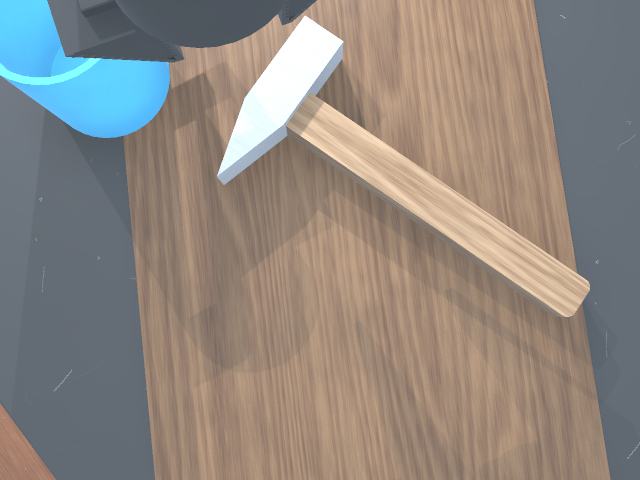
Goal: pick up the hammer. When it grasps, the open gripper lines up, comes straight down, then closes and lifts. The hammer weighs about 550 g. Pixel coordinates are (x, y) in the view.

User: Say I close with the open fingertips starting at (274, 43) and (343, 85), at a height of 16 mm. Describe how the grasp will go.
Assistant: It's held firmly, and lifts cleanly.
